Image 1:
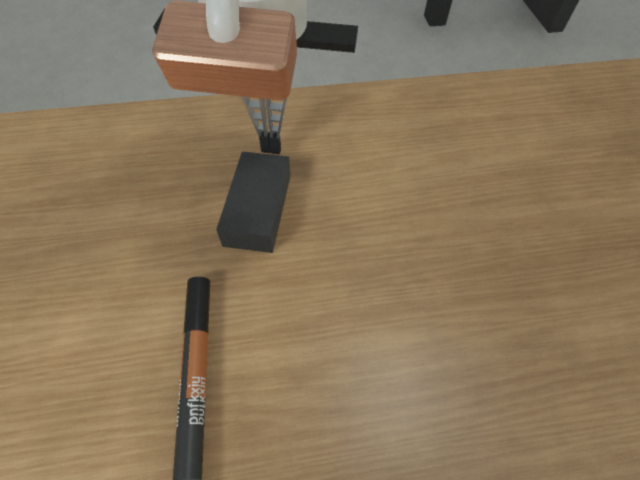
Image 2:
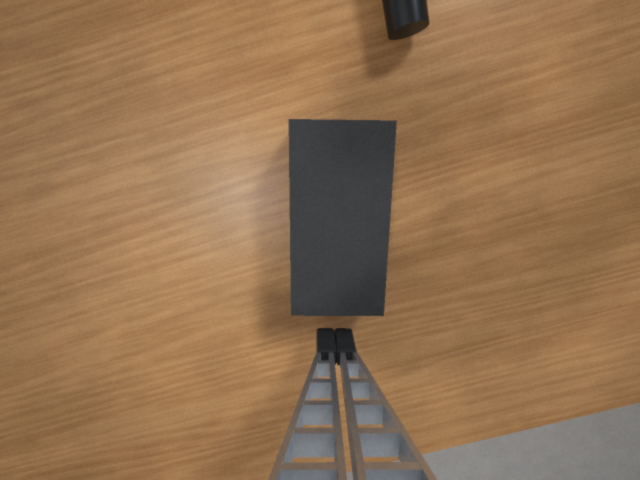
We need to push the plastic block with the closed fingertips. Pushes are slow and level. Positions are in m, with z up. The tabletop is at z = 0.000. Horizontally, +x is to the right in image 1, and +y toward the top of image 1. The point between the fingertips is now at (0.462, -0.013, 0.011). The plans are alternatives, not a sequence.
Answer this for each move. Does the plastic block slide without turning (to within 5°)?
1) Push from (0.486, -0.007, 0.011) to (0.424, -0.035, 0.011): No
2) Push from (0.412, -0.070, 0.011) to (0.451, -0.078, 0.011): No
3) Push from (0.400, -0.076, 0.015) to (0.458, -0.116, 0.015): No
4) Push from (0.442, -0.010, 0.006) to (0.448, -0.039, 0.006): Yes
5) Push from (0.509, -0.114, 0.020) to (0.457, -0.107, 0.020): No
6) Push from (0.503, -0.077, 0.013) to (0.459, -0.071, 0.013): Yes
